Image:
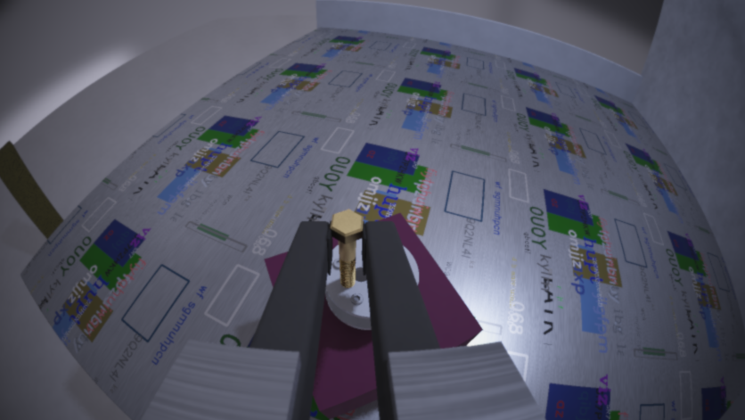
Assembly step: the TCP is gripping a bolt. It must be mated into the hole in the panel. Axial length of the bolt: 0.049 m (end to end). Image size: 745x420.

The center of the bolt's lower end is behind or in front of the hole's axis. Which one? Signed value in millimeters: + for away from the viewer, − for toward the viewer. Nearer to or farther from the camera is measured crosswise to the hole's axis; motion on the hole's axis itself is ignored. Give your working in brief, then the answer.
Tip at (347, 281), hole at (361, 274)
Gap along the axis ≈ 0.1 mm
Pushed straight in, it lands at (347, 282)
Its miss has a component of 7.9 px toward the viewer
Scale that way ≈ 1.64 px/mm
Offset = 7.9 / 1.64 = 4.8 mm
Final answer: -4.8
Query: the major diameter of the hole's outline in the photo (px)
17 px
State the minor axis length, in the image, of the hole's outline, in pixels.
15 px
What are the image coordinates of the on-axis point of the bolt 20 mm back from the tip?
(347, 261)
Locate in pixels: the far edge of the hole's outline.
(361, 267)
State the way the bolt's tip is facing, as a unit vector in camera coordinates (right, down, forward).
[0.00, 0.71, 0.71]
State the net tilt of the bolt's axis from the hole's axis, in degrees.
0°
